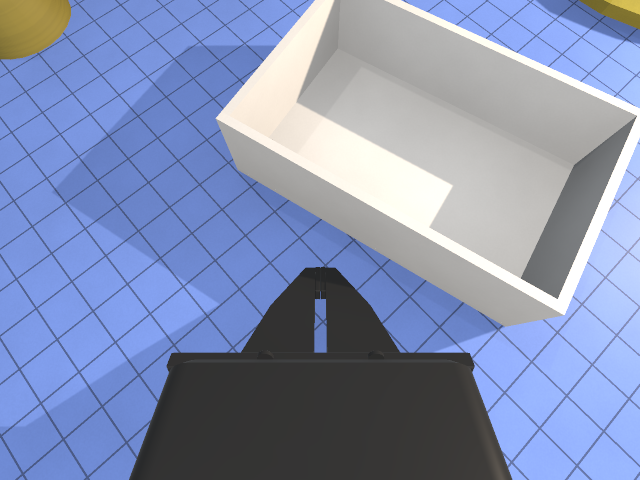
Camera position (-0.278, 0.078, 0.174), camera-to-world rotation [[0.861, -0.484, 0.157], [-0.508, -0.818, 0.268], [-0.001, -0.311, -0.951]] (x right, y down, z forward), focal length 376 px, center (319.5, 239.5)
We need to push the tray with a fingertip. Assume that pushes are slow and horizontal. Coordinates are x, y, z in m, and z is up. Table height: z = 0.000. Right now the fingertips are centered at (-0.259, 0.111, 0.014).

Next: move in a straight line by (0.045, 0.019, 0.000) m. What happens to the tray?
It slides along with almost no turn.

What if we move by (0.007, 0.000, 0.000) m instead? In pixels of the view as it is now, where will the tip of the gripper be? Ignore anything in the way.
(334, 262)
